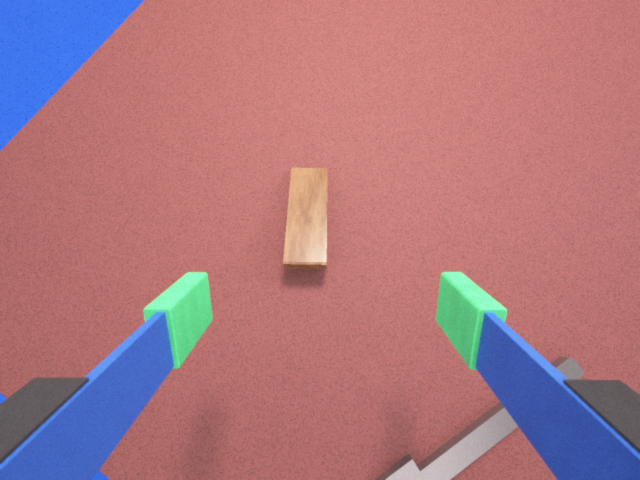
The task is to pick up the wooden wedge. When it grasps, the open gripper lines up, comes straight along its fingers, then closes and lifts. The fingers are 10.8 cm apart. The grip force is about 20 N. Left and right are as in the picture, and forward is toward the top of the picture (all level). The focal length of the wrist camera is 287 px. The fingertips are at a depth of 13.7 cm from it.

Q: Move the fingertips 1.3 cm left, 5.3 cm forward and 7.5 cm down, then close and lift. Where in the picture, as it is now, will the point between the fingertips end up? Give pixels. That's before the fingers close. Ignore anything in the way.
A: (307, 232)

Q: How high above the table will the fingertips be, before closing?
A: 2.7 cm

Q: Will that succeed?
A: No
